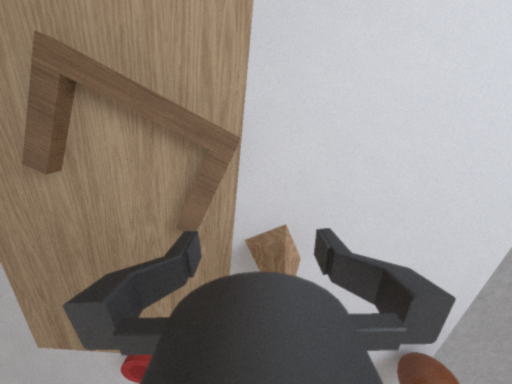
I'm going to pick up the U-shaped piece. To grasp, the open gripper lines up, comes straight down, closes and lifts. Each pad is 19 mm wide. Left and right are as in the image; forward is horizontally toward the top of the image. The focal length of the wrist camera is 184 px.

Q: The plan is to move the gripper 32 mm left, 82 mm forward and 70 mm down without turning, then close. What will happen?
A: A finger hits the U-shaped piece on the way in.
